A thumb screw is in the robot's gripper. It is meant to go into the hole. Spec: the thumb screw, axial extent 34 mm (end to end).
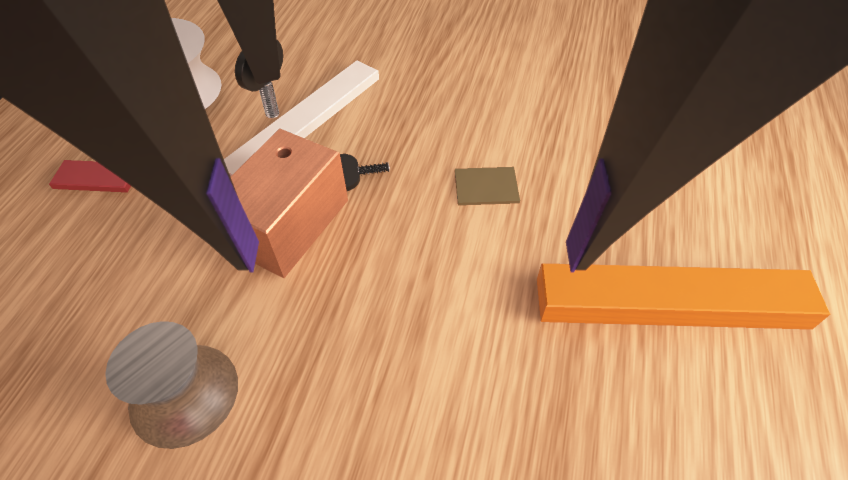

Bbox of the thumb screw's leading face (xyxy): [265, 110, 279, 118]
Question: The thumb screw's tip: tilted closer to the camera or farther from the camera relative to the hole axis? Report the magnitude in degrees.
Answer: 2 degrees closer
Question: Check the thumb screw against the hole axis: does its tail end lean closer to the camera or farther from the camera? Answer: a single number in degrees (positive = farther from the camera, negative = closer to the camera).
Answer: +2
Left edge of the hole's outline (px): (277, 153)
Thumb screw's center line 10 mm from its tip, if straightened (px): (267, 95)
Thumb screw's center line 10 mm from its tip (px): (267, 95)
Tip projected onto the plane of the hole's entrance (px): (284, 154)
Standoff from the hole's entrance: 24.3 mm
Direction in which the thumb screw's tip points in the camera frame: [-0.01, 0.63, 0.78]
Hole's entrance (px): (283, 152)
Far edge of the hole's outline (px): (282, 147)
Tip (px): (272, 114)
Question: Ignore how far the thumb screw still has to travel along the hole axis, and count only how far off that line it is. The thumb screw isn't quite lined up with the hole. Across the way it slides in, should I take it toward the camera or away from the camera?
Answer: away
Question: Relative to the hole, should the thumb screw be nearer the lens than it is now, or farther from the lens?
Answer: Farther
